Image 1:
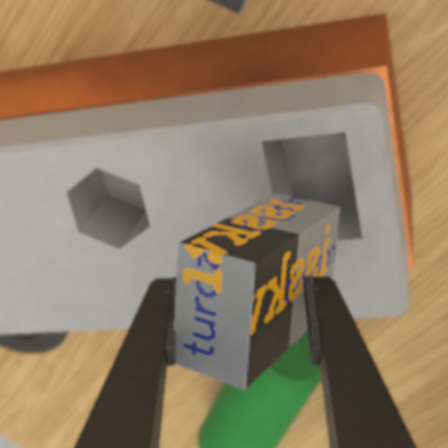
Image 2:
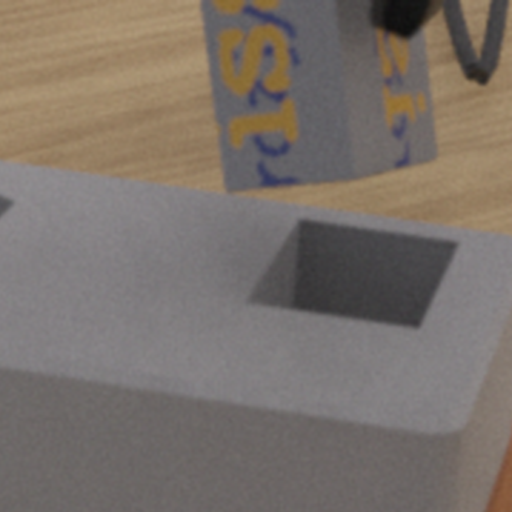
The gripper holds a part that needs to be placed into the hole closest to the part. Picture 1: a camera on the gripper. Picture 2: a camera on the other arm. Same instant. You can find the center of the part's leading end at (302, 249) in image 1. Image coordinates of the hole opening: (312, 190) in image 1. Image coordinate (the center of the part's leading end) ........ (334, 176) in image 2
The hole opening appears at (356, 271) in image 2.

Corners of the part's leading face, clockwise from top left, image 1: (276, 192), (340, 206), (330, 307), (267, 289)
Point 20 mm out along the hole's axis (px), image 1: (301, 235)
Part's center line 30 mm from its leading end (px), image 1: (233, 299)
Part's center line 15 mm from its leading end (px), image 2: (316, 24)
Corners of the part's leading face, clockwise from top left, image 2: (225, 193), (315, 172), (438, 160), (355, 180)
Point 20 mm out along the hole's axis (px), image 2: (371, 88)
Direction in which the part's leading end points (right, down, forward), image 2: [0.12, 0.95, 0.28]
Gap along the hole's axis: 13 mm
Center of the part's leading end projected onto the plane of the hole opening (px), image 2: (326, 293)
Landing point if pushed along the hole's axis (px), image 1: (310, 220)

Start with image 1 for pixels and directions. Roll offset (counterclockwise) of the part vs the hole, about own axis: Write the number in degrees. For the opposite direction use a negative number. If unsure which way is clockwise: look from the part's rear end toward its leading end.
-12

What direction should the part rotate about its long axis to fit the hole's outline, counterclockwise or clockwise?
Counterclockwise

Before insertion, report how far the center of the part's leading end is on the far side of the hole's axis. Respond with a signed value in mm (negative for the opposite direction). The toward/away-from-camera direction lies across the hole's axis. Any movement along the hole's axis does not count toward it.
7

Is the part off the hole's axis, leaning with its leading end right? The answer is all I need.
Yes

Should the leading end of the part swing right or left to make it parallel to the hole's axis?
Left

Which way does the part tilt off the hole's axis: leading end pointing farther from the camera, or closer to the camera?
Farther

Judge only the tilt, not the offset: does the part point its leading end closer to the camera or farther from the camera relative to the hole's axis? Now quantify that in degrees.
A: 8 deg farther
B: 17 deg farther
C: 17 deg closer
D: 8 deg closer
A
